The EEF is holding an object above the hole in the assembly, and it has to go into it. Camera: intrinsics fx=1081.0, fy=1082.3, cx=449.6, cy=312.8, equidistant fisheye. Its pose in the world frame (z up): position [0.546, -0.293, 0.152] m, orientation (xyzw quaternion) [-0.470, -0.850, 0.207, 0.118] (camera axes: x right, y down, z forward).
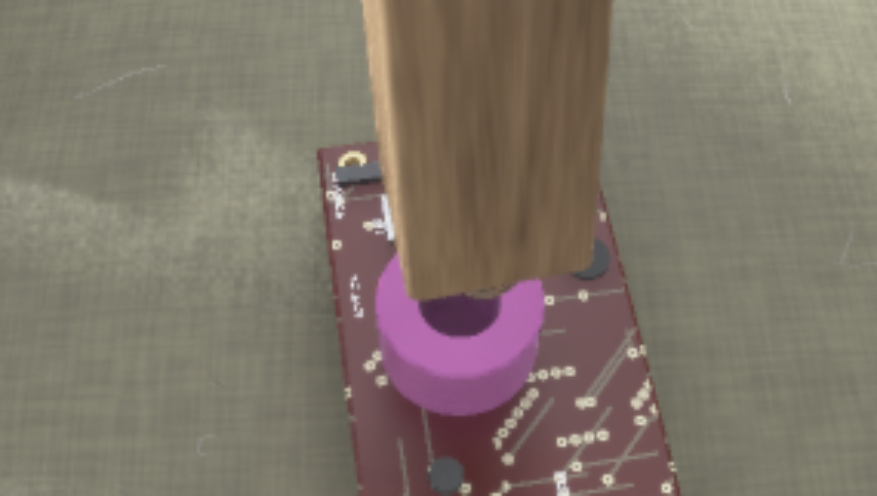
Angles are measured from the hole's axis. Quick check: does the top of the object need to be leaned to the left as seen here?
No.

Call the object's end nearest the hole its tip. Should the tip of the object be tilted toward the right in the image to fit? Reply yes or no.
no

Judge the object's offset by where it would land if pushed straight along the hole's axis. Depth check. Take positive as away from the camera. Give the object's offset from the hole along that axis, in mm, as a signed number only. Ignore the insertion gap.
-4

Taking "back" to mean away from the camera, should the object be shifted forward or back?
back

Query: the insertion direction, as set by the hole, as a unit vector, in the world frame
[0.00, 0.00, -1.00]

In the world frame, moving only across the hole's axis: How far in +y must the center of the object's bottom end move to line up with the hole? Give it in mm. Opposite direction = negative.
-4

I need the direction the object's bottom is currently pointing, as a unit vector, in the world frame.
[-0.01, 0.05, -1.00]

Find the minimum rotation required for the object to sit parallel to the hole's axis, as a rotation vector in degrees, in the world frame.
[-3, 0, 0]
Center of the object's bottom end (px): x=483, y=264
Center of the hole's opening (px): x=459, y=300
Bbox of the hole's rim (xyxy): [417, 263, 501, 337]
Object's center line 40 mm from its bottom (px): x=478, y=29
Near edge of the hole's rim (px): x=457, y=337
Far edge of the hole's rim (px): x=461, y=263
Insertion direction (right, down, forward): [-0.01, 0.46, 0.89]
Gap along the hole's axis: 16 mm
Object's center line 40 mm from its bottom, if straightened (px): x=498, y=35
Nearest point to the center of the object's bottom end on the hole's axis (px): x=461, y=235
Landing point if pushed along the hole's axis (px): x=479, y=327
